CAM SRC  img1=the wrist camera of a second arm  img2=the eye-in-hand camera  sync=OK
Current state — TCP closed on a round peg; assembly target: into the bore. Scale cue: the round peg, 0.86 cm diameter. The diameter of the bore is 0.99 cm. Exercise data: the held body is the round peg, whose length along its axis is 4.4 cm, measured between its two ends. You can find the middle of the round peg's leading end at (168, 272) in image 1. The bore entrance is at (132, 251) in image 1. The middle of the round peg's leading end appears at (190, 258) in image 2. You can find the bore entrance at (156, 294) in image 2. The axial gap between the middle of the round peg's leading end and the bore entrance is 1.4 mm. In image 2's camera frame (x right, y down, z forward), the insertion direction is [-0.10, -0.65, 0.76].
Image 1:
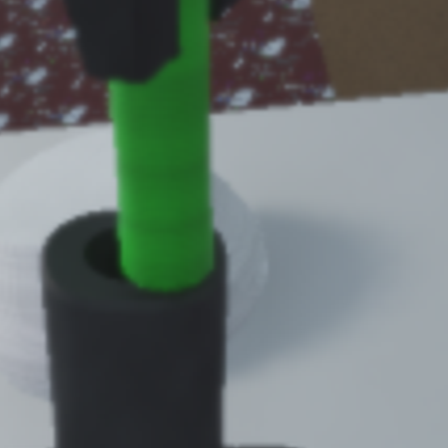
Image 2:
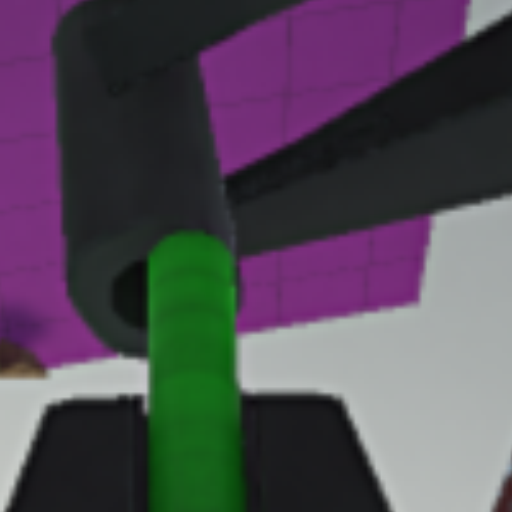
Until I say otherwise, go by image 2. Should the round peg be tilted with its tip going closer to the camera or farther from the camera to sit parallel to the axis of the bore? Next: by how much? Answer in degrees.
Farther, 4 degrees

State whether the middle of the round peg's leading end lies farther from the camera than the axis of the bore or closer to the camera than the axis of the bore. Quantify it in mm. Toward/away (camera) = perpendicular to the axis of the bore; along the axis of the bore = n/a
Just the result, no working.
Closer, 5.1 mm

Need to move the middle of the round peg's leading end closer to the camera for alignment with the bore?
No
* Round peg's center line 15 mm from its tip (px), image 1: (161, 121)
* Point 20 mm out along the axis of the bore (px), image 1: (127, 61)
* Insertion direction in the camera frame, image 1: [0.02, 0.75, 0.67]
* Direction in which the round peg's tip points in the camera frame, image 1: [0.06, 0.81, 0.59]
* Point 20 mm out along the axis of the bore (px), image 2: (172, 423)
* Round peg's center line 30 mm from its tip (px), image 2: (196, 481)
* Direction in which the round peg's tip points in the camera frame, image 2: [-0.02, -0.70, 0.71]
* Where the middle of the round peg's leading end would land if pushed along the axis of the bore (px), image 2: (189, 251)
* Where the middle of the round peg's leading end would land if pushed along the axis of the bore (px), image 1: (168, 284)

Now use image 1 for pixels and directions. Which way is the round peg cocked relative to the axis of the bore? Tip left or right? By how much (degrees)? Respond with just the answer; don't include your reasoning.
Right, 2 degrees
